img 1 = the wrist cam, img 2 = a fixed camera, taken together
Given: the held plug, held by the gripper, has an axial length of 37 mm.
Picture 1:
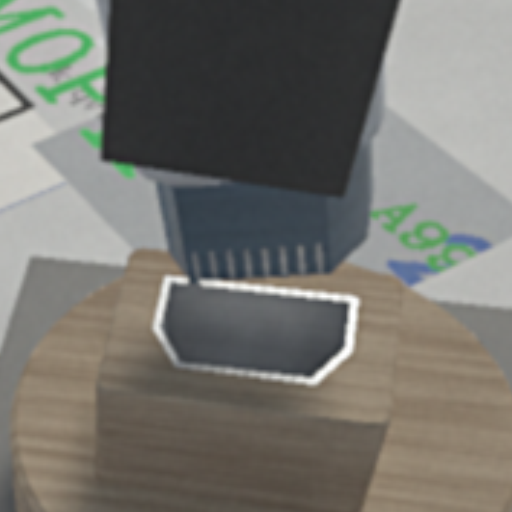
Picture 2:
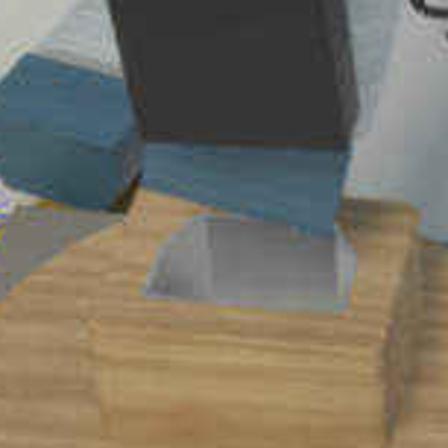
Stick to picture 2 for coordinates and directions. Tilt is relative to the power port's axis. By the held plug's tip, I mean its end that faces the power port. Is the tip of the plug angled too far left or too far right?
Too far left
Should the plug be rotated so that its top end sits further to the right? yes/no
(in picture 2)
no
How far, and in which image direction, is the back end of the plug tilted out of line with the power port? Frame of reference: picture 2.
12° to the right
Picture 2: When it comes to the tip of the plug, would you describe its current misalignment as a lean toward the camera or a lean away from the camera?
Away
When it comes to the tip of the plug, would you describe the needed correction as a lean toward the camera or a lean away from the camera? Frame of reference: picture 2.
Toward
